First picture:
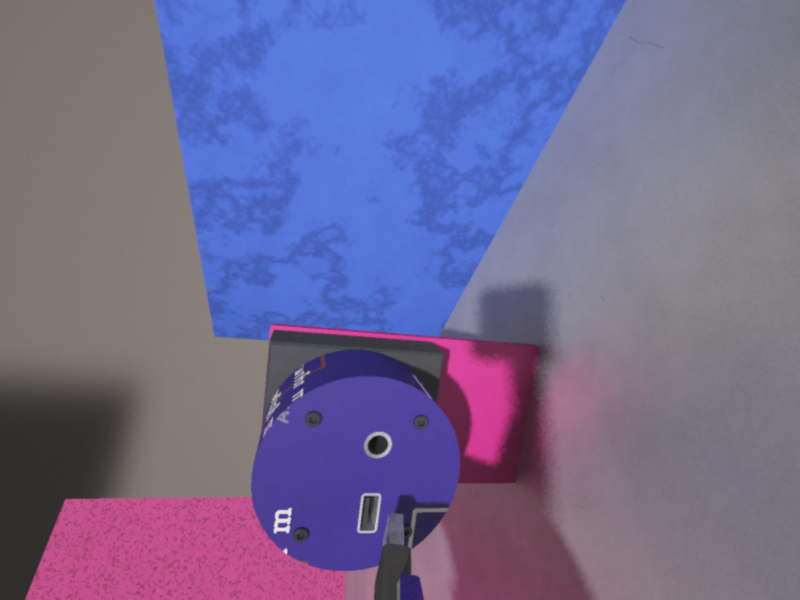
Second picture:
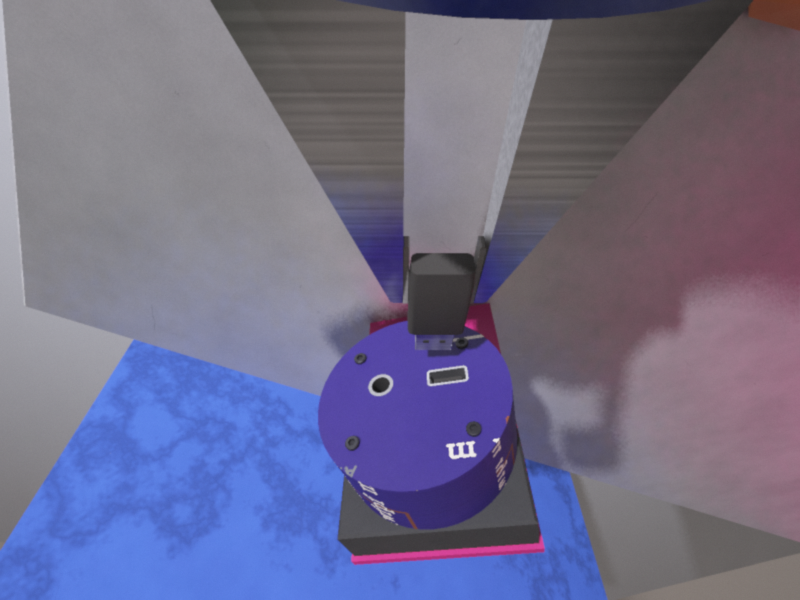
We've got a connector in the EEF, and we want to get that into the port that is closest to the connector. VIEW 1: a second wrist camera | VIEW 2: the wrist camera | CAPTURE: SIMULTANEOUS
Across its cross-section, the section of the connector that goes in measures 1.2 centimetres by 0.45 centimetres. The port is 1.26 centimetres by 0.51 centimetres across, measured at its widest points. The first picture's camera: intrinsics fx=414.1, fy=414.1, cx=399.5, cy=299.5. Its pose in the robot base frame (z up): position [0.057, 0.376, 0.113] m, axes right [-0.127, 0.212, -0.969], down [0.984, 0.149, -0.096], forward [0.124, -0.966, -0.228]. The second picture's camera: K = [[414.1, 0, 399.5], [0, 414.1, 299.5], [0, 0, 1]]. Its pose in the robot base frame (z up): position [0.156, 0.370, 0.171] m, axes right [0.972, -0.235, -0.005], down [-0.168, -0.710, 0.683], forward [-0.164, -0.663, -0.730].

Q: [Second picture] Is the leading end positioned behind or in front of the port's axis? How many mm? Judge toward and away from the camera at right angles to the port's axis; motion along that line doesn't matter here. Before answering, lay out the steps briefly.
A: The second picture: leading end at [432, 344], port at [447, 375]
The first picture: leading end at [393, 527], port at [369, 513]
Let g be the gap along the axis, d the offset away from the second picture's camera, and s the offset to the right in the second picture
s ≈ -1.9 mm
In the second picture it looks 11.1 mm out along the axis: 0.6 g + 0.8 d + 0.01 s = 11.1
In the first picture it looks 6.1 mm across the axis (right is positive): 0.99 d - 0.16 s = 6.1
Solving: g = 10.7 mm, d = 5.9 mm
Answer: Behind, 5.9 mm
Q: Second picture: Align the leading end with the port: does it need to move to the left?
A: No
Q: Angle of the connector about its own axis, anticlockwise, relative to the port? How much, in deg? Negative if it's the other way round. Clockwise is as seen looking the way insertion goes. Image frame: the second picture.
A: -1
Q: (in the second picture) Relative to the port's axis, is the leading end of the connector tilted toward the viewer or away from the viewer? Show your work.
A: Leading end at [432, 344]
30 mm back along its center line: [439, 289]
If it were straight, that would be at [413, 278]
The difference has a component of 14.5 px toward the viewer
At about 2.29 px/mm, that's 14.5 / 2.29 = 6.3 mm
Its back end leans asin(6.3 / 30) = 12° that way, so its leading end points away from the viewer
Answer: Away
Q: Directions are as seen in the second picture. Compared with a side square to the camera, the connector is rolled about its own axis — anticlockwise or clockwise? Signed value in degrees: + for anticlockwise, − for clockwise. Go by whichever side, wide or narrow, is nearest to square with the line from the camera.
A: +9
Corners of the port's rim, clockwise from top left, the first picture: [363, 495], [379, 495], [374, 530], [359, 531]
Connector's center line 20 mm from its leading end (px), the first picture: [392, 594]
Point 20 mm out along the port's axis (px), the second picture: [437, 337]
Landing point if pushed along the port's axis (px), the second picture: [438, 364]
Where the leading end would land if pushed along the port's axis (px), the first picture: [386, 505]
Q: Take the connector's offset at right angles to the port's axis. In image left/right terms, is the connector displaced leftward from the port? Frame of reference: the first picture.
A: No
